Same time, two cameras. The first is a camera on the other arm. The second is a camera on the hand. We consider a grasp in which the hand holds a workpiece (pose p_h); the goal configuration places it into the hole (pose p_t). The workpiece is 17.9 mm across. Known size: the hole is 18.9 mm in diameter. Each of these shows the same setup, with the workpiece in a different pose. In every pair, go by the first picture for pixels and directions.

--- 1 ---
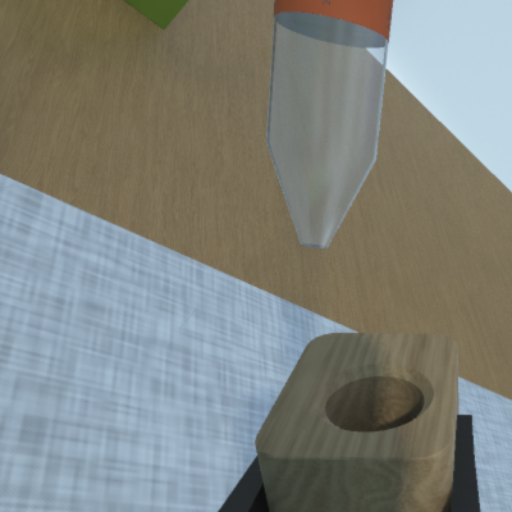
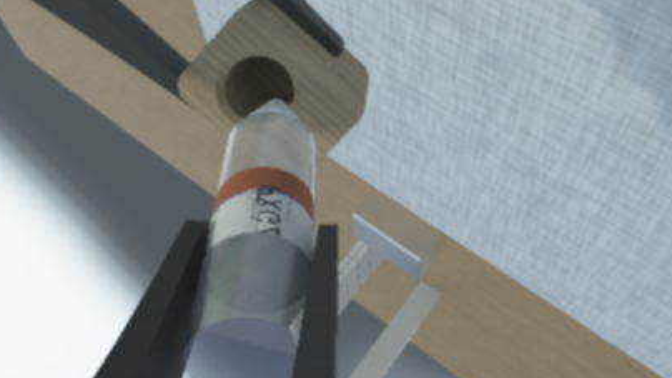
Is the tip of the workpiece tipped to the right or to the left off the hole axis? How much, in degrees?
11 deg left
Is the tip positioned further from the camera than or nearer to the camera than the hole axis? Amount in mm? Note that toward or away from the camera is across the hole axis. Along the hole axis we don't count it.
6.6 mm further
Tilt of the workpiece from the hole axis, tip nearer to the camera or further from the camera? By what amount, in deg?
12 deg nearer
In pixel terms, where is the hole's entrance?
(374, 394)
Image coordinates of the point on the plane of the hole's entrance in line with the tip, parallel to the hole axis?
(331, 381)

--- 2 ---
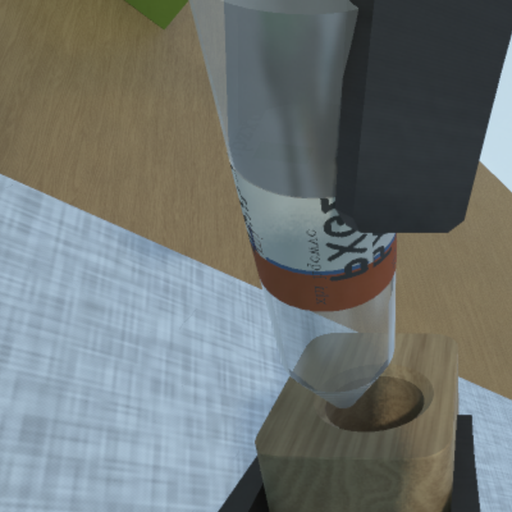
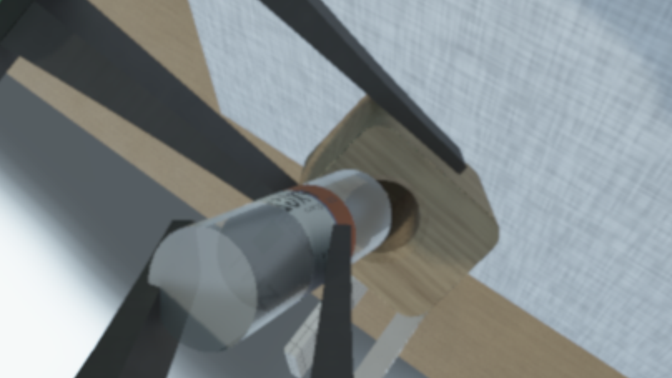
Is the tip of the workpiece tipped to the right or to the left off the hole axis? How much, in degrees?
1 deg left
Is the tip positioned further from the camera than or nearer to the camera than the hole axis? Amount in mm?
3.8 mm nearer
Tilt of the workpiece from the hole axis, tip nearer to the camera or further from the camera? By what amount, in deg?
24 deg further
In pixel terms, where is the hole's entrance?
(374, 394)
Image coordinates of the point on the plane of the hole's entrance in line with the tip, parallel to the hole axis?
(345, 410)

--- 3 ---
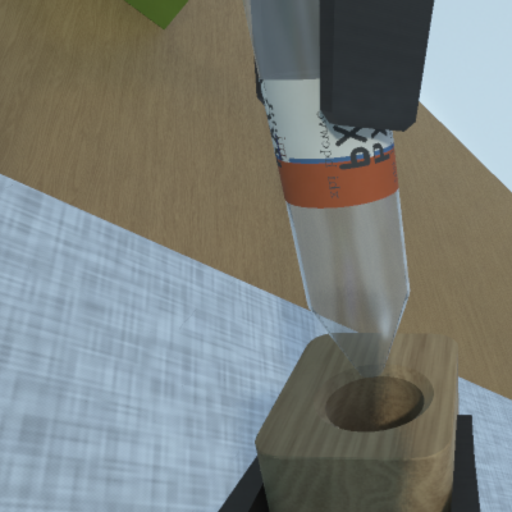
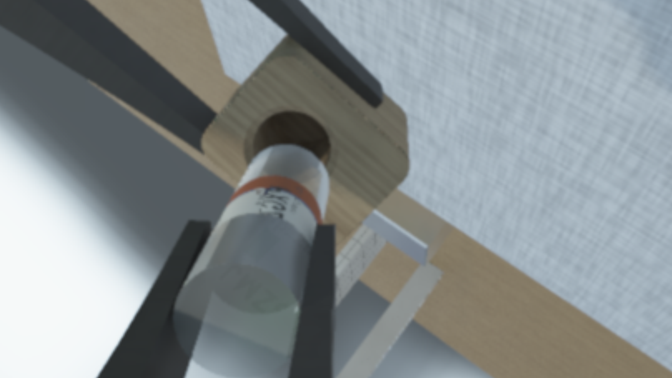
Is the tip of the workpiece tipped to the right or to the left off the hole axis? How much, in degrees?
3 deg right
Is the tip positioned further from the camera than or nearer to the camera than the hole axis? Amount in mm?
1.9 mm further
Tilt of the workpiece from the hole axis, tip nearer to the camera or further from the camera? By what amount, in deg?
1 deg further
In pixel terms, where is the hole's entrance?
(374, 394)
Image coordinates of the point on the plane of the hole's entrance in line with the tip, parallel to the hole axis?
(373, 389)

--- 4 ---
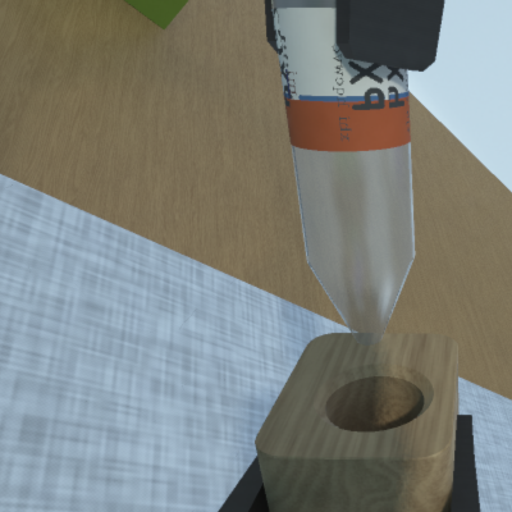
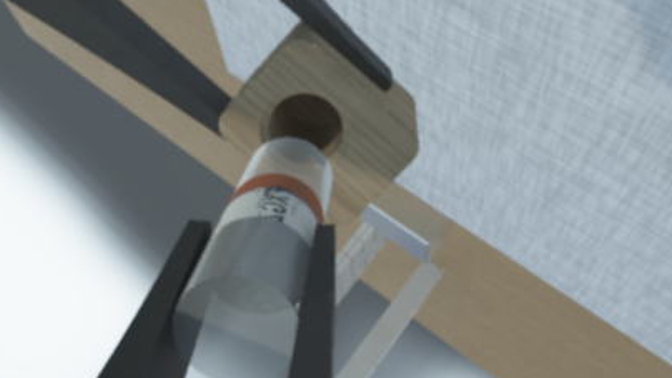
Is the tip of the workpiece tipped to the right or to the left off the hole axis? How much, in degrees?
0 deg
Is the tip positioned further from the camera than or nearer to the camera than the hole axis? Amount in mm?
0.2 mm further
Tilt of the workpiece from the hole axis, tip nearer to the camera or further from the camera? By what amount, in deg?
0 deg
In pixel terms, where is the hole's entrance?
(374, 394)
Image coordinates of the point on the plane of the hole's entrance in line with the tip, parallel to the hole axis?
(374, 394)

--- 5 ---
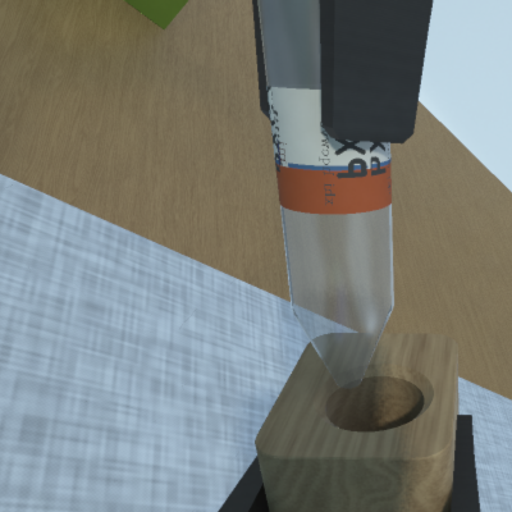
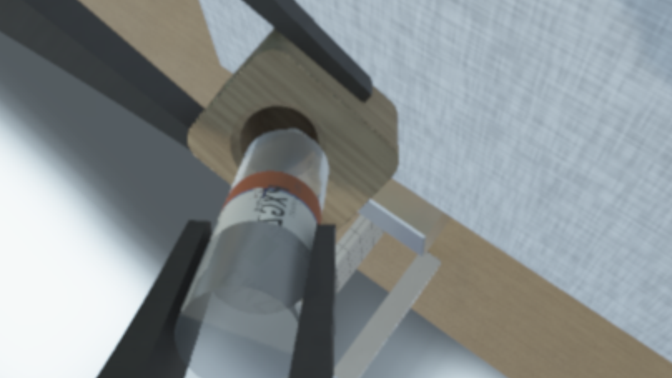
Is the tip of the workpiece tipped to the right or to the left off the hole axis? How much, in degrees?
2 deg left
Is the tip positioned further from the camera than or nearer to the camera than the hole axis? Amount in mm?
2.3 mm further
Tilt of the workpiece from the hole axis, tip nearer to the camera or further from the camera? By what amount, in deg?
2 deg nearer
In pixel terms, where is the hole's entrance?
(374, 394)
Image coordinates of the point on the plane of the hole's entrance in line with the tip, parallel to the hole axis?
(350, 391)
